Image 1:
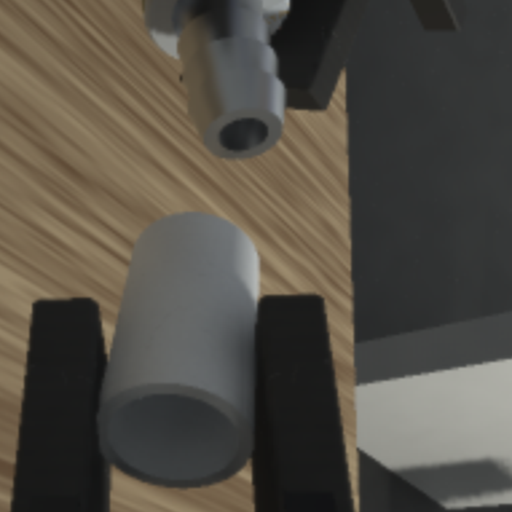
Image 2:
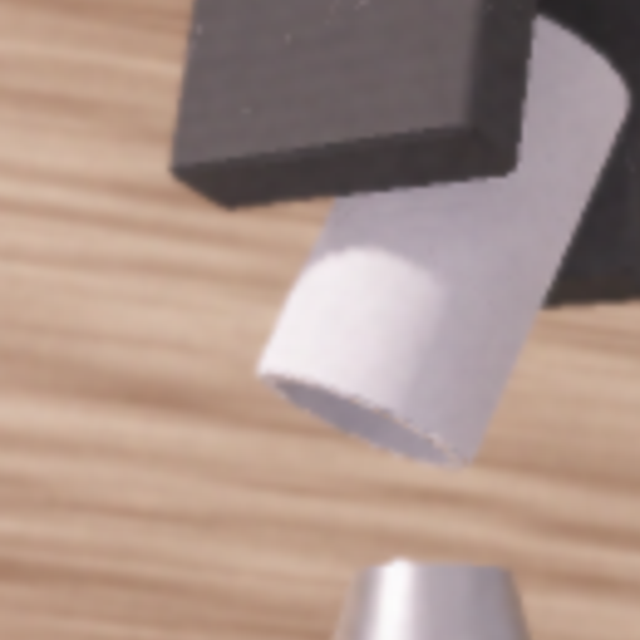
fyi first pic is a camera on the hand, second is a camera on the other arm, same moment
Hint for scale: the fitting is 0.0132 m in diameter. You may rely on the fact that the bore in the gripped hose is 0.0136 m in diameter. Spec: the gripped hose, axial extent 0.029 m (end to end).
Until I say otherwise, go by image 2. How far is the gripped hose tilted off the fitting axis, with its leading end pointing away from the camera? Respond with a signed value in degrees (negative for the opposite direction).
1

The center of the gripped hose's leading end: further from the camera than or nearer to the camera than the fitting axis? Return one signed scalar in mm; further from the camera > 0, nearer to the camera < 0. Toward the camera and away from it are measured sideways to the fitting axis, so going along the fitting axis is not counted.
12.2

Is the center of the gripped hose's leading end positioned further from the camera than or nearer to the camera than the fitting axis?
further

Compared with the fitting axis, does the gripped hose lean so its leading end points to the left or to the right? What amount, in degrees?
left, 24°

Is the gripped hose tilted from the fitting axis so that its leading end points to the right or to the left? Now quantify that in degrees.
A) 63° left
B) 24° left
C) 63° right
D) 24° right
B
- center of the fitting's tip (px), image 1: (243, 134)
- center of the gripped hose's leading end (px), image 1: (195, 262)
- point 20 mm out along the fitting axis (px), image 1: (271, 267)
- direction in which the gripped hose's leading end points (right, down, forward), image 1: [0.10, -0.60, 0.80]
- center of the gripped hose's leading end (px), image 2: (362, 423)
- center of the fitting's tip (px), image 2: (433, 572)
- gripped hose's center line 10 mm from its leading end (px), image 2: (418, 298)
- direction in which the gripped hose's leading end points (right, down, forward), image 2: [-0.40, 0.91, -0.07]
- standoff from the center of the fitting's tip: 11.9 mm
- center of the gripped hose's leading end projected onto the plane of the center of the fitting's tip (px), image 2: (362, 588)
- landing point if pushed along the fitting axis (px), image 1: (183, 189)

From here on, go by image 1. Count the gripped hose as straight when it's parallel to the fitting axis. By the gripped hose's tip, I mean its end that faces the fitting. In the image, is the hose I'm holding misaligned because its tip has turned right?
Yes

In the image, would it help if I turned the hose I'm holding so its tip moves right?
No
